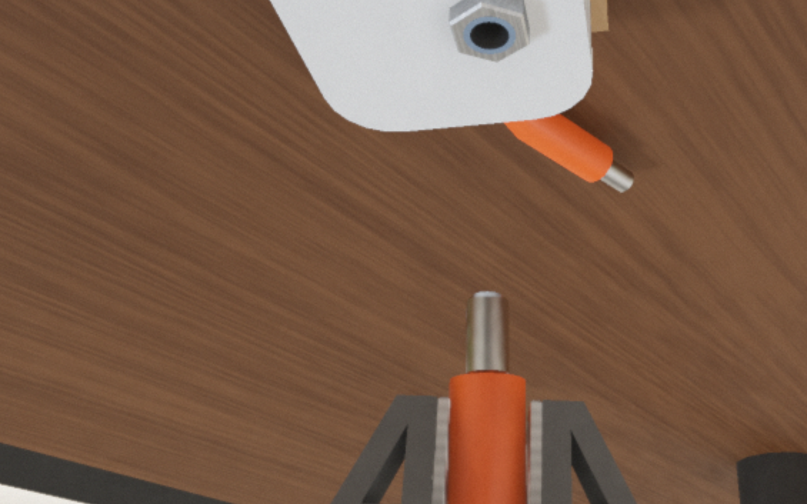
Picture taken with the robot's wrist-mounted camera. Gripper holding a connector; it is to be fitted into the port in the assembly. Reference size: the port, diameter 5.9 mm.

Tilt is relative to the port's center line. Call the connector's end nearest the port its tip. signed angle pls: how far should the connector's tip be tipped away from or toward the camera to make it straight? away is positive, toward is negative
+9.0°

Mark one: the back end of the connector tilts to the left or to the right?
right

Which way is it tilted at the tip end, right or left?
left

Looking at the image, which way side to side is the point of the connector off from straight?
Left

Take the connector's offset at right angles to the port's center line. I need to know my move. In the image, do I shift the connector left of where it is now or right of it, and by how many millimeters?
Left of it, 1.2 mm

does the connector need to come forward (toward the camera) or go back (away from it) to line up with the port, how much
forward, 2.1 mm
